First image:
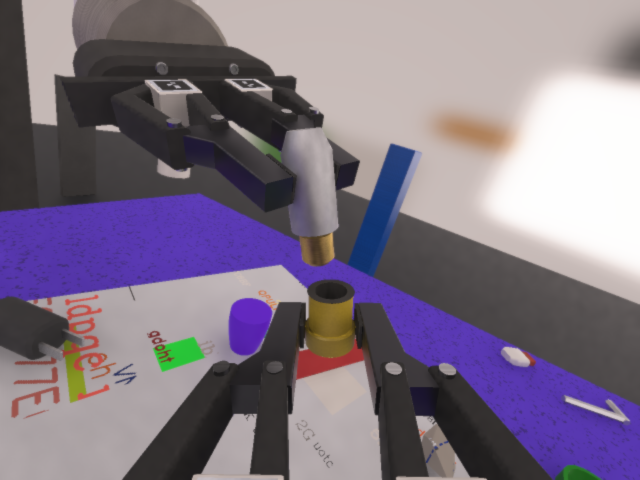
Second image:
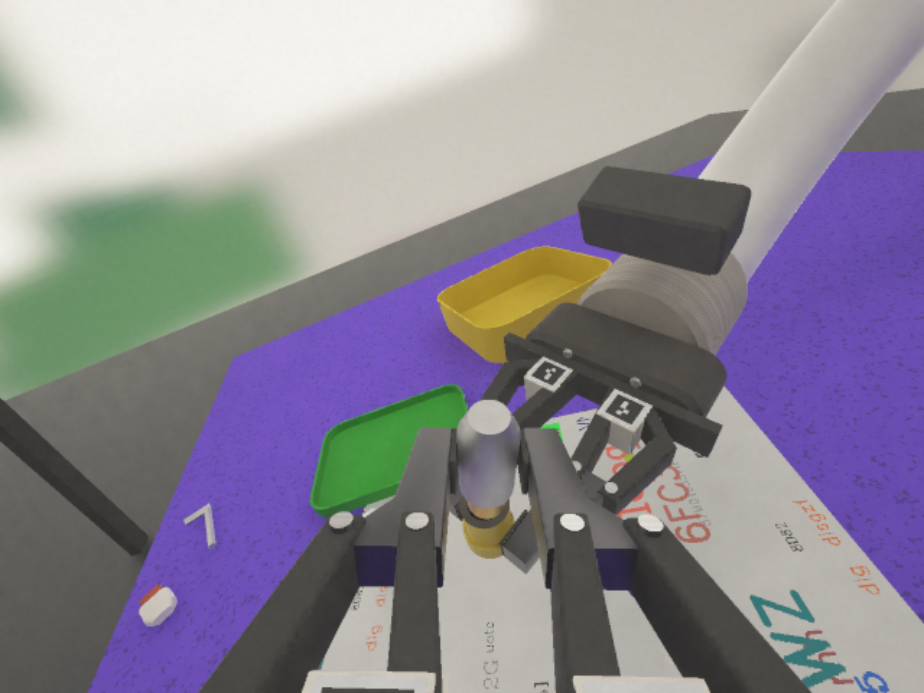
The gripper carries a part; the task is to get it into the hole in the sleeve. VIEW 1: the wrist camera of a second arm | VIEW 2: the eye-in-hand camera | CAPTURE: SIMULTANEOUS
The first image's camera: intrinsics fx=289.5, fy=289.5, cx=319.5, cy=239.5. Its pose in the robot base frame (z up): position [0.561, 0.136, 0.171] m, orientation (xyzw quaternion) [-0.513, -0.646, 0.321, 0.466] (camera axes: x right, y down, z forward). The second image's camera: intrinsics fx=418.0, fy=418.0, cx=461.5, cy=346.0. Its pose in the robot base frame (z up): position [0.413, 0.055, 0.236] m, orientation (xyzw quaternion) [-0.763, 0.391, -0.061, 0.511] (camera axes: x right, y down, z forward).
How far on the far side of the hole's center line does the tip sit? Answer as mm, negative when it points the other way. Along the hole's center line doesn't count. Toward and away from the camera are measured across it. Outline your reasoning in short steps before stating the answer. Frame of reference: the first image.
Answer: The first image: tip at (318, 261), hole at (330, 290)
The second image: tip at (485, 503), hole at (484, 503)
Let g be the gap along the axis, d the offset away from the first image's camera, and s the offset to the right in the first image
s ≈ -4.9 mm
In the first image it looks 11.1 mm out along the axis: 0.87 g + 0.5 d + 0.01 s = 11.1
In the second image it looks 0.1 mm out along the axis: 0.47 g - 0.55 d + 0.69 s = 0.1
Solving: g = 11.0 mm, d = 3.1 mm
Answer: +3.1
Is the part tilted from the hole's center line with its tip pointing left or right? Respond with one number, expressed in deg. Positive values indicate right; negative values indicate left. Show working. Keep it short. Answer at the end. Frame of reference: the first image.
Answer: Tip at (318, 261)
30 mm back along its center line: (310, 184)
If it were straight, that would be at (319, 183)
The difference has a component of 9.0 px left
At about 2.86 px/mm, that's 9.0 / 2.86 = 3.1 mm
Its tail end leans asin(3.1 / 30) = 6° that way, so its tip points right
Answer: +6
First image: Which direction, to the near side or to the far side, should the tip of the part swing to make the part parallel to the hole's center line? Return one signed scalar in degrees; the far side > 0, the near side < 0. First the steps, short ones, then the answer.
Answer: Tip at (318, 261)
30 mm back along its center line: (310, 184)
If it were straight, that would be at (319, 183)
The difference has a component of 0.8 px to the near side
At about 0.48 px/mm, that's 0.8 / 0.48 = 1.7 mm
Its tail end leans asin(1.7 / 30) = 3° that way, so its tip points to the far side
Answer: -3
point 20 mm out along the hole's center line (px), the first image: (332, 242)
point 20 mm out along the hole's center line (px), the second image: (478, 474)
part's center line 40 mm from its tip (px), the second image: (488, 434)
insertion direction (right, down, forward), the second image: [0.14, 0.74, 0.66]
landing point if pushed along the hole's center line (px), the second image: (488, 518)
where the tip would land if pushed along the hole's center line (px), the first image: (318, 286)
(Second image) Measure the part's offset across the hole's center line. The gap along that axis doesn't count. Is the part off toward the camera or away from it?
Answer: toward
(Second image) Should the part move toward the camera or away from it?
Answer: away
